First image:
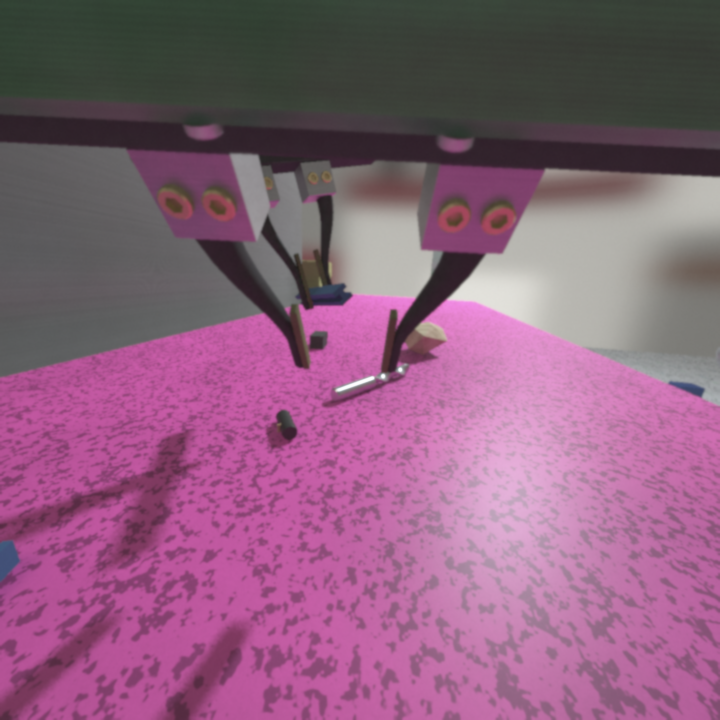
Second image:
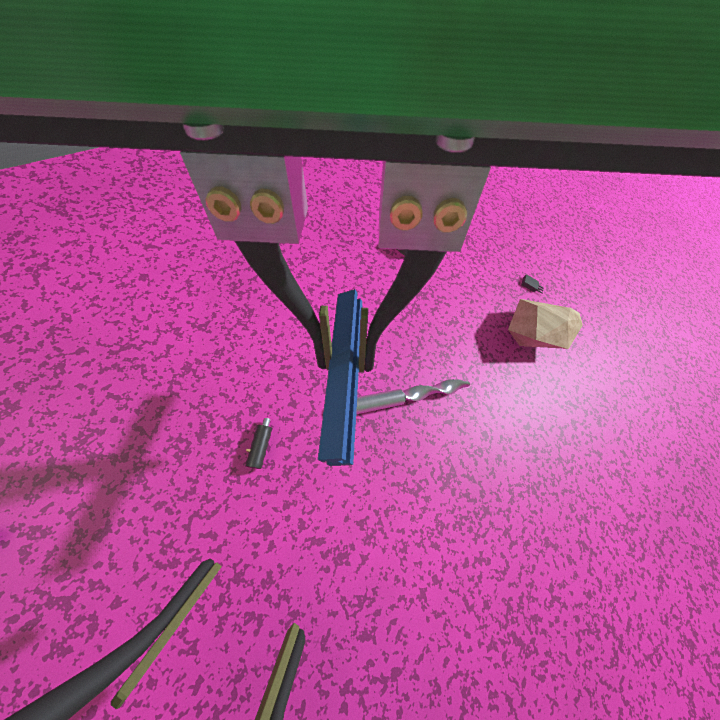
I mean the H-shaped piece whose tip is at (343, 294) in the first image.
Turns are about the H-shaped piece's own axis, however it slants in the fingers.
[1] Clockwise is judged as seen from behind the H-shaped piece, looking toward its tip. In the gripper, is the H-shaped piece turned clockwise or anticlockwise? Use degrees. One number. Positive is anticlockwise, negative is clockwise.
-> -25
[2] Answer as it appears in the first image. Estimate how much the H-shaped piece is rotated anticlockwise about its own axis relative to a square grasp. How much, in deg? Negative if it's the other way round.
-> 25
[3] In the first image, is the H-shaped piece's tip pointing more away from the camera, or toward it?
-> Toward
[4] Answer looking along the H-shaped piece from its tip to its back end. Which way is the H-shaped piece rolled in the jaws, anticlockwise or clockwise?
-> Anticlockwise
